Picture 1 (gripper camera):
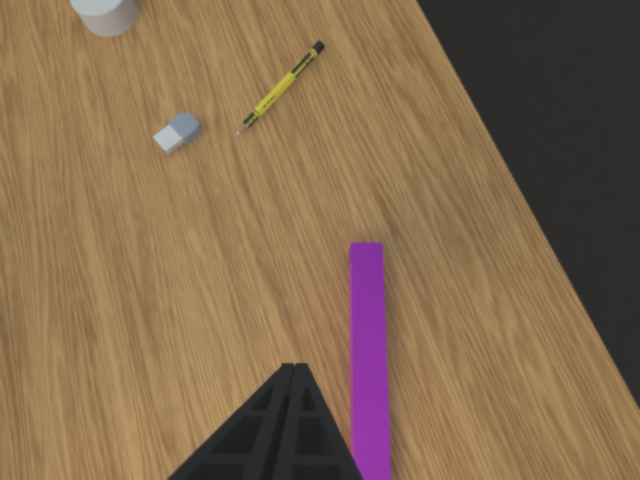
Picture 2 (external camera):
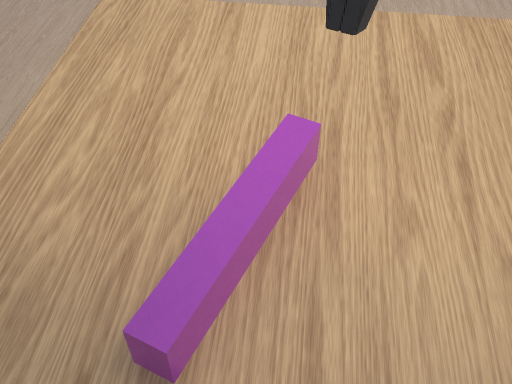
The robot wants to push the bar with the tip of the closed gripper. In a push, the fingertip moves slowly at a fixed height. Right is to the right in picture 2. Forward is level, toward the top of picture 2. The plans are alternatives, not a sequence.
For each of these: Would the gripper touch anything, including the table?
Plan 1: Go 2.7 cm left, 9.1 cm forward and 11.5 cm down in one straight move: No
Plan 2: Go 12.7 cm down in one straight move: No
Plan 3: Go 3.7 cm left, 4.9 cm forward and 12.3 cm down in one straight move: Yes
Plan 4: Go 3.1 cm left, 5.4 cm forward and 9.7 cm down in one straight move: No
